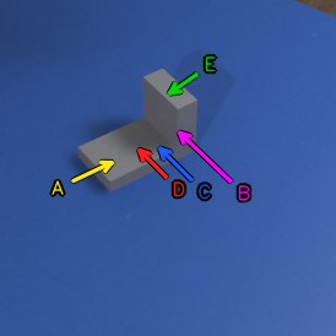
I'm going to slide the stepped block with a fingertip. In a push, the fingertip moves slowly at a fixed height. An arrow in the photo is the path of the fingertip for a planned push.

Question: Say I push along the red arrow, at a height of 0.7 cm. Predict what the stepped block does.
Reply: It slides, and turns clockwise by about 35° (seen from above).
